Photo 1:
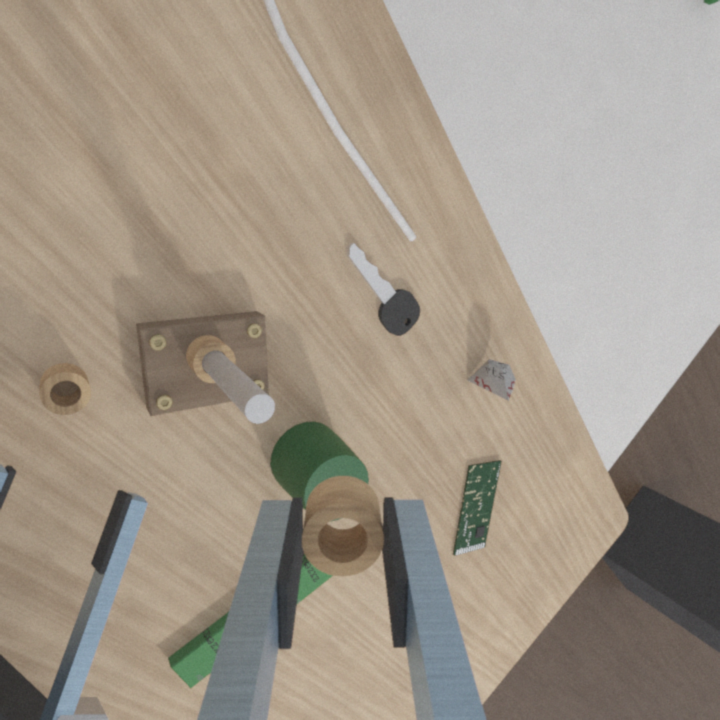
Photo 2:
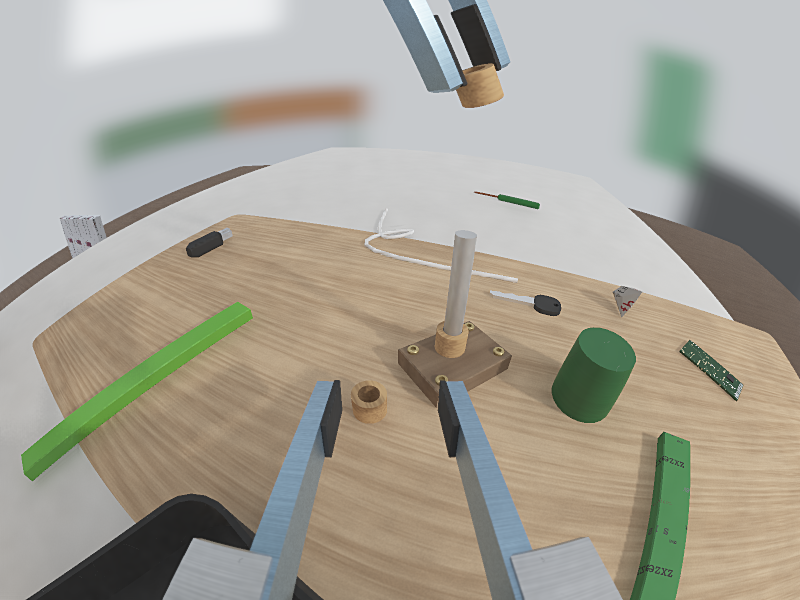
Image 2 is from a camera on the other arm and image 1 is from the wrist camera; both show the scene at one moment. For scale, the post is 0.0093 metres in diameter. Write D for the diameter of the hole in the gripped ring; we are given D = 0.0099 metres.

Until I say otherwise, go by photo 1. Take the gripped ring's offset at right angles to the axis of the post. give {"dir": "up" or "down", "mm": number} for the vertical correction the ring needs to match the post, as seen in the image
{"dir": "up", "mm": 3.0}
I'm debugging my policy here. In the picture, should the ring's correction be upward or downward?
Upward
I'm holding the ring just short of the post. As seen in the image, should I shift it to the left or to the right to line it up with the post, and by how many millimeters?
To the right, 0.8 mm
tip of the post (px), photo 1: (260, 408)
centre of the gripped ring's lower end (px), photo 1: (343, 508)
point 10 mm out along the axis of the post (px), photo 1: (272, 420)
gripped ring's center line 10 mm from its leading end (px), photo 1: (342, 534)
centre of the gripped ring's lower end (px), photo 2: (483, 100)
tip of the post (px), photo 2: (466, 234)
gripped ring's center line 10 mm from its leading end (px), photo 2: (473, 75)
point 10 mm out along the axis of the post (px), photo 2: (468, 211)
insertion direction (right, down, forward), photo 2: [-0.03, 0.83, 0.55]
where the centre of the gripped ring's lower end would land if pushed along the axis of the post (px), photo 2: (469, 237)
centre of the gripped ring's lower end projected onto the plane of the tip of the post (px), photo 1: (258, 418)
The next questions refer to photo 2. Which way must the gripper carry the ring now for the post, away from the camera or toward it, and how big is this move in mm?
Away from the camera, 2.7 mm.
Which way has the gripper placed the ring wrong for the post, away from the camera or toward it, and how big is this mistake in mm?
Toward the camera, 2.7 mm.
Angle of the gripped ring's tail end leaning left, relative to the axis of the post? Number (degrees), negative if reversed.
+22
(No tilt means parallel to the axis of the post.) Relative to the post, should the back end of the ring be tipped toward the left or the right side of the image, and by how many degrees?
Toward the right side, 22 degrees
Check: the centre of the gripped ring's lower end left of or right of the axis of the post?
right
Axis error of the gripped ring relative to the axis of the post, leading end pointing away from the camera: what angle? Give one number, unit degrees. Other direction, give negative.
+18
